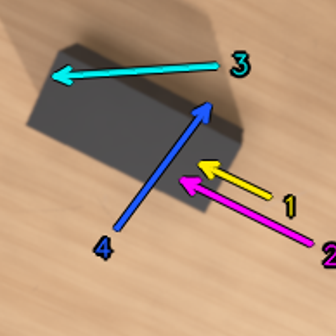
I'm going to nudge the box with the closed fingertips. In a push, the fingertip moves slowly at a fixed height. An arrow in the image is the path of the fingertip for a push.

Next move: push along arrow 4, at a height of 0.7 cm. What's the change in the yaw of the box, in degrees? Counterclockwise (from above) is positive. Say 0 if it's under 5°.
55
